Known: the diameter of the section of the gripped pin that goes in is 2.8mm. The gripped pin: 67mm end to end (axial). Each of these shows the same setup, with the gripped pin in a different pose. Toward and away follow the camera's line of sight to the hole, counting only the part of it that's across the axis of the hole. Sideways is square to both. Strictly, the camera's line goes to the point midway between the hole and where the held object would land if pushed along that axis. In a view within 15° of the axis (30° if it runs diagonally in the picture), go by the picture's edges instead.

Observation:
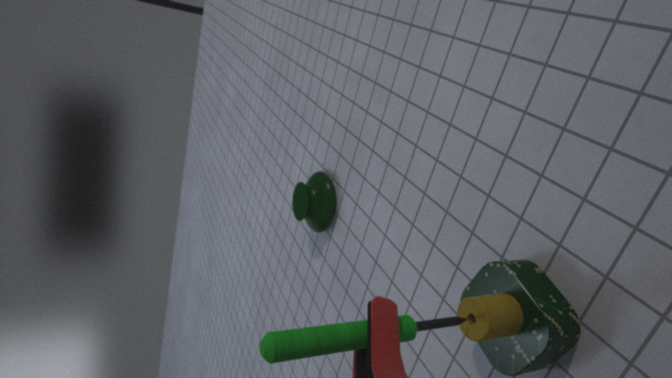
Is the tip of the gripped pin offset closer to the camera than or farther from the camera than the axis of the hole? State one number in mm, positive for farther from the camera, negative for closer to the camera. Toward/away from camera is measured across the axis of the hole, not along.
-0.1

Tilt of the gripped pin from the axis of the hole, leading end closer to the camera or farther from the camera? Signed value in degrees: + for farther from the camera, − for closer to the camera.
0.0

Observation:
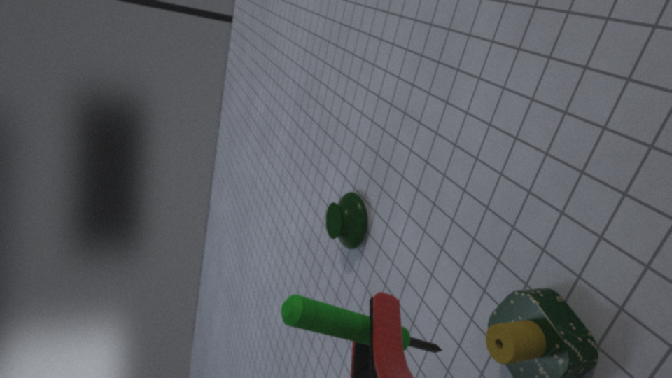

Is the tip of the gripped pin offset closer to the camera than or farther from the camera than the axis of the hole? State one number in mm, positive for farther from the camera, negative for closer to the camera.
-2.4

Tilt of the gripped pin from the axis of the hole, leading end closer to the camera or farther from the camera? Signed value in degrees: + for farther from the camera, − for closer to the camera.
23.1

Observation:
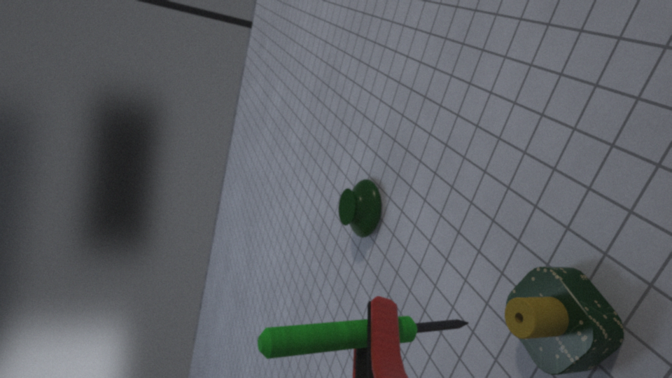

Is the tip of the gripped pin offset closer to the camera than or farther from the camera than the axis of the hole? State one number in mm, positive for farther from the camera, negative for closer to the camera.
-2.7

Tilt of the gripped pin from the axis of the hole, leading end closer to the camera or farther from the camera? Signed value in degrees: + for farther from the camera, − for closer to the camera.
1.8

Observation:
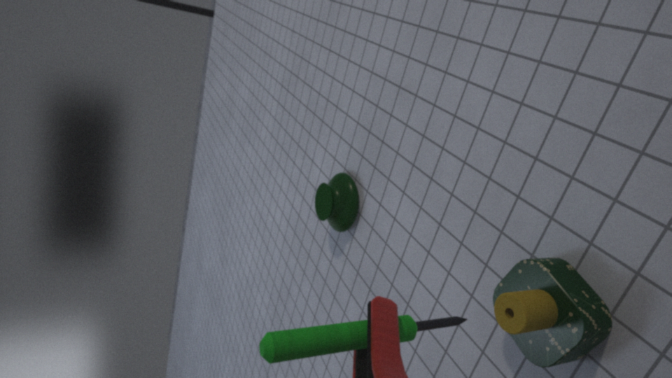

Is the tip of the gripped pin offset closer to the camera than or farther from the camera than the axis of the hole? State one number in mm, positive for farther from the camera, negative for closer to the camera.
0.0

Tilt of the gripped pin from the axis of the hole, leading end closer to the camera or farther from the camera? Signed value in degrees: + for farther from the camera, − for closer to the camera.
0.0

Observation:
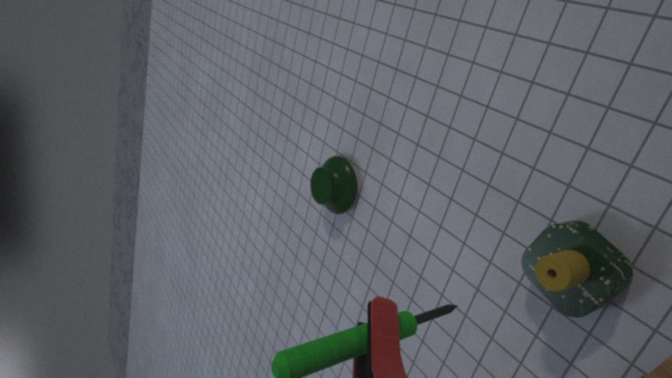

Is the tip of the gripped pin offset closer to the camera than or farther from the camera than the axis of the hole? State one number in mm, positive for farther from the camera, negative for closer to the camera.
8.4

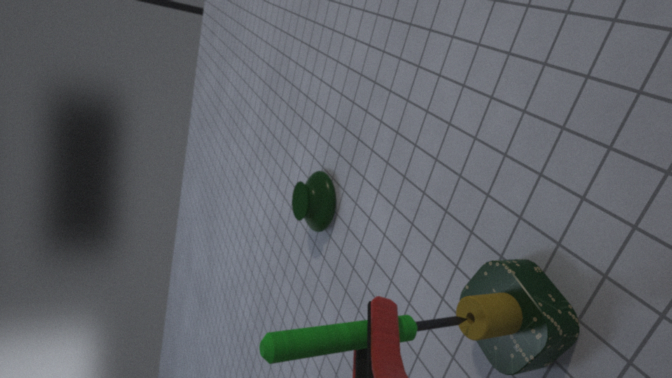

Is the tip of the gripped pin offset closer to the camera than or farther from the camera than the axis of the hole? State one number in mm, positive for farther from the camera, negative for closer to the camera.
-0.1

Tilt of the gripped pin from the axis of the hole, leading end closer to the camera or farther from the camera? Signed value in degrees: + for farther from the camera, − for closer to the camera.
0.1

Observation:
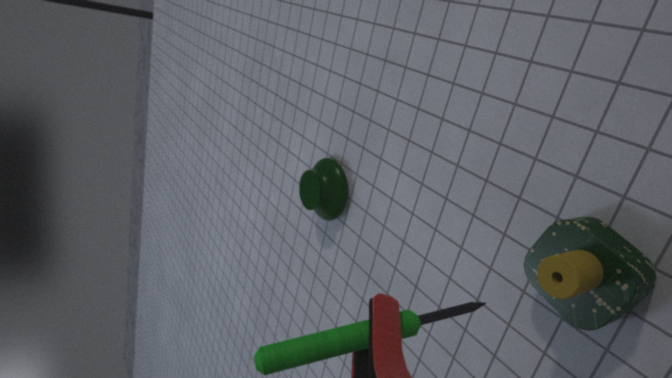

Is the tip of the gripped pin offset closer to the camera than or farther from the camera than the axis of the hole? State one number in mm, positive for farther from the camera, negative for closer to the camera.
7.6

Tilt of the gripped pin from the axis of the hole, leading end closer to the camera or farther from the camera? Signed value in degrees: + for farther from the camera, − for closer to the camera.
-26.0
